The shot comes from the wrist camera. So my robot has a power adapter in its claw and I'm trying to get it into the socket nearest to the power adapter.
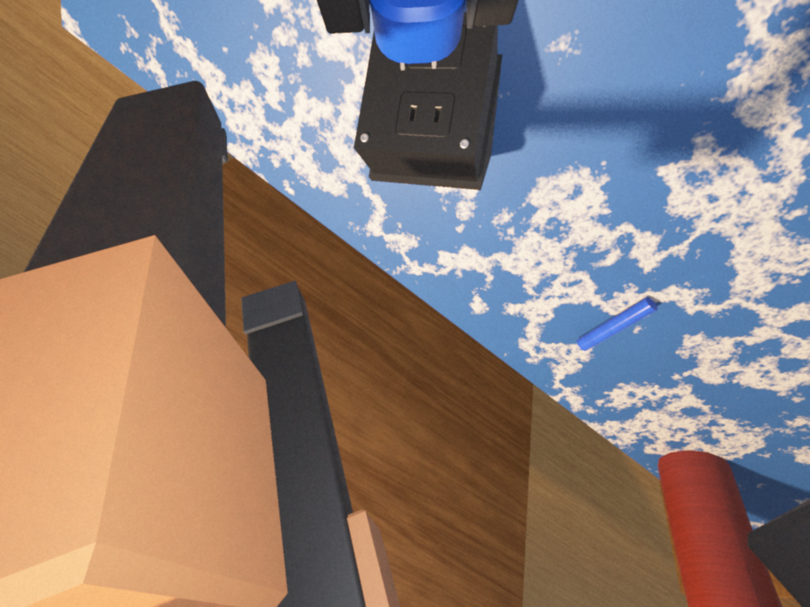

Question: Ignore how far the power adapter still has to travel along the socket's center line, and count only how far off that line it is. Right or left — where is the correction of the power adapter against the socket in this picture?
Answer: Left

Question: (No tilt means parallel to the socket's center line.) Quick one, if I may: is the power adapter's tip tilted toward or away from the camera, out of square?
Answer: Away

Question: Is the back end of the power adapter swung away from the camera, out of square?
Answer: No

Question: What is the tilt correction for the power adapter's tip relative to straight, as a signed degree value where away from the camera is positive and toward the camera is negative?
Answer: -4.5°

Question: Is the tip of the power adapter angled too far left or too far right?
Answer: Too far left

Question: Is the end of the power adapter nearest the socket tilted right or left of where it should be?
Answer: left

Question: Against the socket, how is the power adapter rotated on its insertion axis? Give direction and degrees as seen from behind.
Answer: Anticlockwise 10.8°

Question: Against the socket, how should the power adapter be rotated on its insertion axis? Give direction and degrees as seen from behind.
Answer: Clockwise 10.8°
